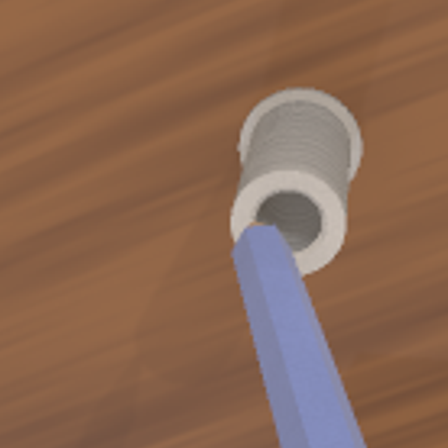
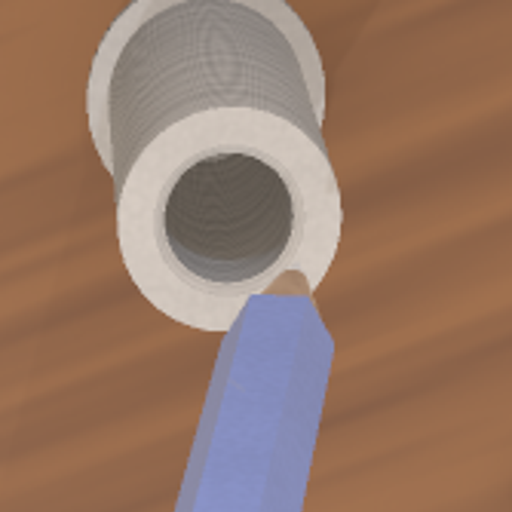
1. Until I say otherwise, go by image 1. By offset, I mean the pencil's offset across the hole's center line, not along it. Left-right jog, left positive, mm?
-5.7 mm
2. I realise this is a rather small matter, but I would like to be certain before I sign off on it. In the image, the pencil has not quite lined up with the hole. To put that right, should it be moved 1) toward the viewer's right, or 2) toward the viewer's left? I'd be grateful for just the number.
1
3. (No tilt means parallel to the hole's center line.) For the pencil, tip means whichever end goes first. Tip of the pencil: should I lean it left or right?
Right.
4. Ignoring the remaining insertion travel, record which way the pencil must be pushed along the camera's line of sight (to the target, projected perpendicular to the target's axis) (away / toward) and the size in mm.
Away, 1.2 mm
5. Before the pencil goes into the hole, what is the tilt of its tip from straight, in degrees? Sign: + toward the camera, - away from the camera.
-7°
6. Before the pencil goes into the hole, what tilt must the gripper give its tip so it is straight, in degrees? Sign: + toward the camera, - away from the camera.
+7°
